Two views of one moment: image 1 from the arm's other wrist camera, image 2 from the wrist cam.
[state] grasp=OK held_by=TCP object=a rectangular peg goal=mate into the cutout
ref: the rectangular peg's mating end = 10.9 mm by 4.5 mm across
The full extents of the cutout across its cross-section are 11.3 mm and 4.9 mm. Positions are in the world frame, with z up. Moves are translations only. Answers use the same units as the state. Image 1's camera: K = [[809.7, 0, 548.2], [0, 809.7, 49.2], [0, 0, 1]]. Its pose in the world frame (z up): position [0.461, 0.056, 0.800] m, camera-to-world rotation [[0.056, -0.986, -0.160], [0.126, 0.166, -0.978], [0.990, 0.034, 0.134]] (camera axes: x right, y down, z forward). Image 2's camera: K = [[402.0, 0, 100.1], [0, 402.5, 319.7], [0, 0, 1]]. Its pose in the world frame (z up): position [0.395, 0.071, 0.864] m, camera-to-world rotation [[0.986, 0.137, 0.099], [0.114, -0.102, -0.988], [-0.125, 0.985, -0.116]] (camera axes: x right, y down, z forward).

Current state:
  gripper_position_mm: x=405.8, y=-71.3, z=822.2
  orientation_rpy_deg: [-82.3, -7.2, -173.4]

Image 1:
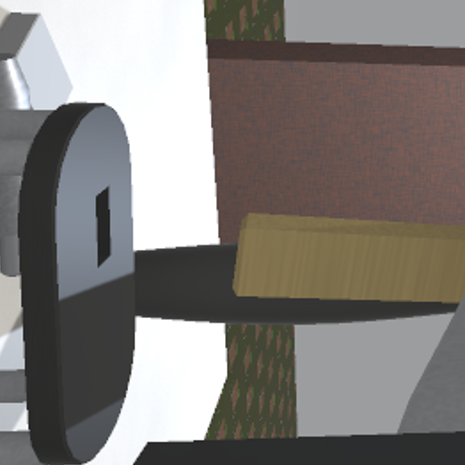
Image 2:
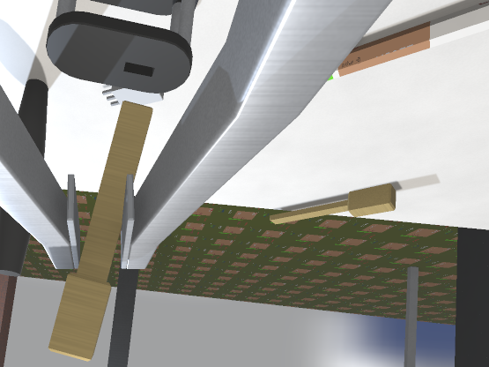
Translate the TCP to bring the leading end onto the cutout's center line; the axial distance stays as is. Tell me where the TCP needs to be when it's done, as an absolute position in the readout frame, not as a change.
x=405.7, y=-81.6, z=822.2
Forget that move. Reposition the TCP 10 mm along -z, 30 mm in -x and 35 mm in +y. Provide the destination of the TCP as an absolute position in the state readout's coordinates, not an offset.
x=375.8, y=-36.3, z=812.2
